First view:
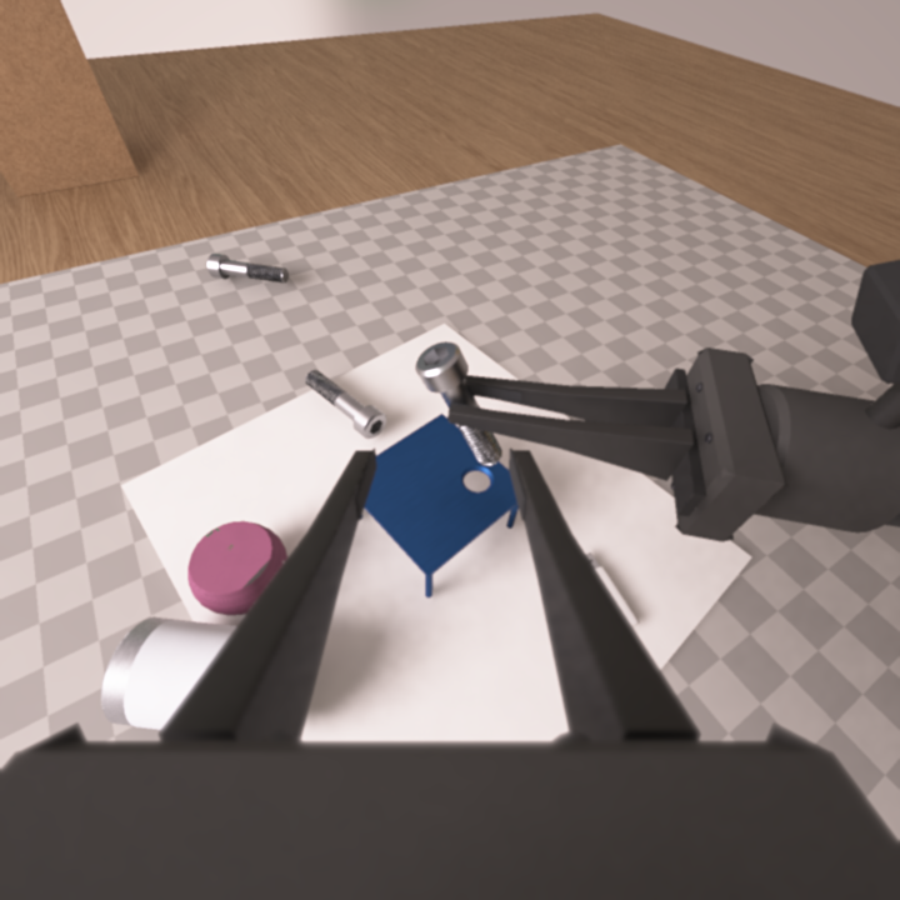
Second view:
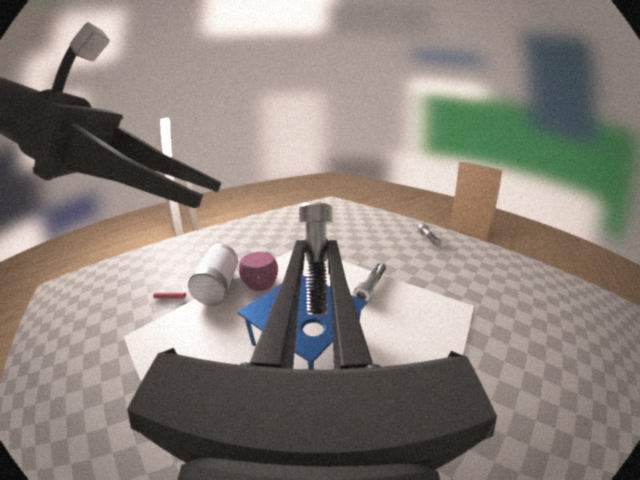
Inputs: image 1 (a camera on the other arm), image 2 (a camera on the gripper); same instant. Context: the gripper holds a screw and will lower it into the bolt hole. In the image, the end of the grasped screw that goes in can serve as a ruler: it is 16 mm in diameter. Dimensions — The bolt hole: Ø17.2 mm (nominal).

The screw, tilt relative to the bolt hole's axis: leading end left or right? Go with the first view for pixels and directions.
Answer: right
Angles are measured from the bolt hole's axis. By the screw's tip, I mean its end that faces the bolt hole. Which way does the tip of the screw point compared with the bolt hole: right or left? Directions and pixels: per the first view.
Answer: Right
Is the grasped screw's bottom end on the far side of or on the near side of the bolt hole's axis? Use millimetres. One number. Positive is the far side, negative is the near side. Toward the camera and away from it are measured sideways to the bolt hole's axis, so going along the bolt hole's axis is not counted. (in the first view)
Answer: 3.5
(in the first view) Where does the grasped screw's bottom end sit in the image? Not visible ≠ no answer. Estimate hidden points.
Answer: (490, 456)
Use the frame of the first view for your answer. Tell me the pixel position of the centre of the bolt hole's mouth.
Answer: (477, 479)
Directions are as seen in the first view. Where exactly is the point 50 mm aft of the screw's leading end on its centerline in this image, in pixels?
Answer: (459, 399)
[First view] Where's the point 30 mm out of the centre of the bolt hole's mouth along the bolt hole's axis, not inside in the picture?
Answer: (481, 450)
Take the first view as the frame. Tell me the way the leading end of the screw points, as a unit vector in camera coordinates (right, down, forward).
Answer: [0.40, 0.62, 0.68]
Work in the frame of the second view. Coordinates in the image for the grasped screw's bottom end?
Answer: (317, 312)
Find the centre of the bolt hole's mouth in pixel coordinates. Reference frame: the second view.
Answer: (313, 327)
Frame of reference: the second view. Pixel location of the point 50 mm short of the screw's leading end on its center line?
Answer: (316, 246)
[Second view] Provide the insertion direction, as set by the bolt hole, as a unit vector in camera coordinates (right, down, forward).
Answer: [0.00, 0.91, 0.41]
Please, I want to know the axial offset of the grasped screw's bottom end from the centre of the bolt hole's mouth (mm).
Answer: 21.5 mm
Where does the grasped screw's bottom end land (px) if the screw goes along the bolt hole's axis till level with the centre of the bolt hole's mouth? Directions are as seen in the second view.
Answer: (317, 332)
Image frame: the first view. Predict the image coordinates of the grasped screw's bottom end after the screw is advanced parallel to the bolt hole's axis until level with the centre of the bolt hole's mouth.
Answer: (487, 476)
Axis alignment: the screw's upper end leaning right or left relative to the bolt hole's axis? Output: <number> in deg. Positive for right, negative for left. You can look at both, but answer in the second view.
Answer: 0
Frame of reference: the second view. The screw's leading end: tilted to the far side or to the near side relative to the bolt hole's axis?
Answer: near side
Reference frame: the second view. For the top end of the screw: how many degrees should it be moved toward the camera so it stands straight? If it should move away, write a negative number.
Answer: +26°
